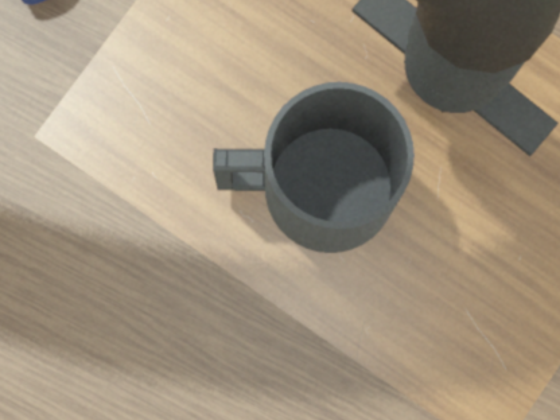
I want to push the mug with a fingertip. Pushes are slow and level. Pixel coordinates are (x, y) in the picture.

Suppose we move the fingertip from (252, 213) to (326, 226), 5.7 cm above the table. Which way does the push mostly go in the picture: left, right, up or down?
right

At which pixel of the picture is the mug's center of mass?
(323, 175)

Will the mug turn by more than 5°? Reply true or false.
true
